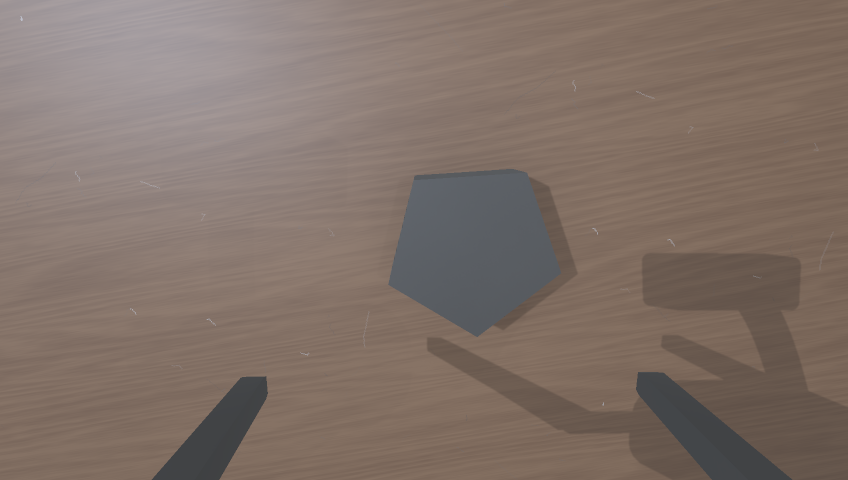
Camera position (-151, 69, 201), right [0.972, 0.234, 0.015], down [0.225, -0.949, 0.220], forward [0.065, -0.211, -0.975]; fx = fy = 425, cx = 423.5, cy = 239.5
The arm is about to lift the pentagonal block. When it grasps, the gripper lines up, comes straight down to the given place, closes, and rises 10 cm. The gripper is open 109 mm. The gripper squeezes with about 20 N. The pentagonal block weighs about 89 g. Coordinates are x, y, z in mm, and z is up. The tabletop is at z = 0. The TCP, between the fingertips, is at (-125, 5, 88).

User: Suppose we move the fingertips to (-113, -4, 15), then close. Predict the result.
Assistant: A finger catches its edge, and pushes it aside.

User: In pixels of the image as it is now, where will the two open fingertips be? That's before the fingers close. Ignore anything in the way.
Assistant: (344, 319) and (577, 317)

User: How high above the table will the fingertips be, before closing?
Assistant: 15 mm
